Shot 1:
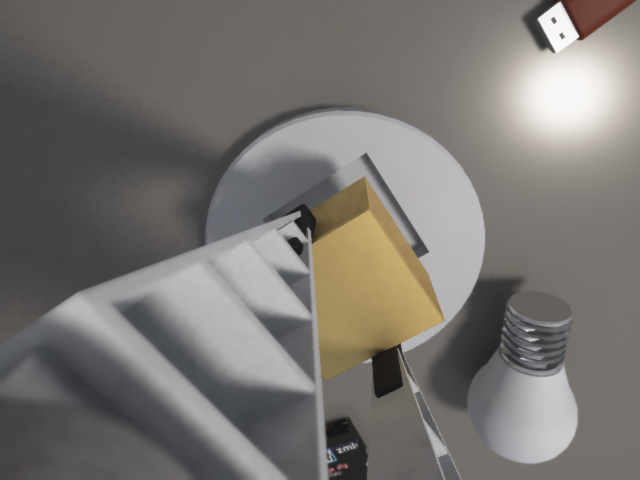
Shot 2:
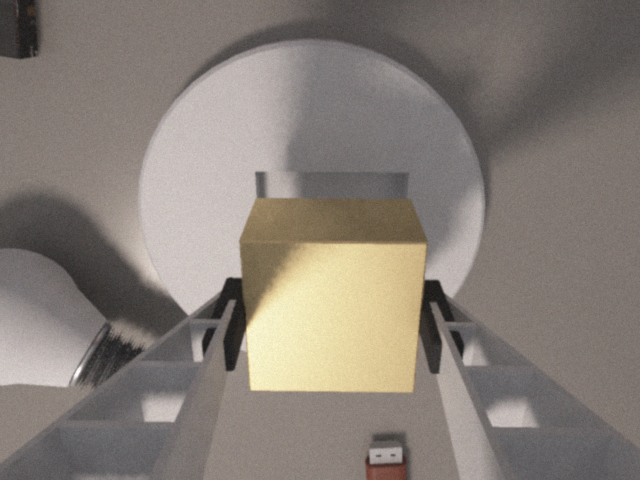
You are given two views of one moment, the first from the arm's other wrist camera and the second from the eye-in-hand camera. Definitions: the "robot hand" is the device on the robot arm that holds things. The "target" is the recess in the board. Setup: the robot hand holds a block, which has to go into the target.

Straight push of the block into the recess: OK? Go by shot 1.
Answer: Yes. It's lined up and straight, so guide it straight in.
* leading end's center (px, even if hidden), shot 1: (345, 257)
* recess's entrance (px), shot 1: (346, 235)
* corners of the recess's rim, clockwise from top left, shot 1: (262, 219), (366, 152), (429, 252), (330, 306)
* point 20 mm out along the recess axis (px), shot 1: (347, 257)
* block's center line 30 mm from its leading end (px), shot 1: (345, 300)
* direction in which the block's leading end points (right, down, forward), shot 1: [0.02, -0.42, 0.91]
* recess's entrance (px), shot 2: (331, 242)
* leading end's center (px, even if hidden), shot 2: (332, 267)
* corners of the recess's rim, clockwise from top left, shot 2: (255, 171), (408, 172), (399, 305), (262, 304)
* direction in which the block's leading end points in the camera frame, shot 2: [0.02, -0.42, 0.91]
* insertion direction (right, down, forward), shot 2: [0.02, -0.42, 0.91]
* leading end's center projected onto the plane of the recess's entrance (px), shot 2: (332, 240)
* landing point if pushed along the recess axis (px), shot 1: (345, 235)
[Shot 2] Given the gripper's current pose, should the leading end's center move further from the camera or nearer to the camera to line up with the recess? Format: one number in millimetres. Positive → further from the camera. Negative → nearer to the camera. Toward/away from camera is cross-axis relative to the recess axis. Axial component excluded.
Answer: 1
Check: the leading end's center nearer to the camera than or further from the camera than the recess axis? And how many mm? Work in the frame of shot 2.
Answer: nearer, 1 mm
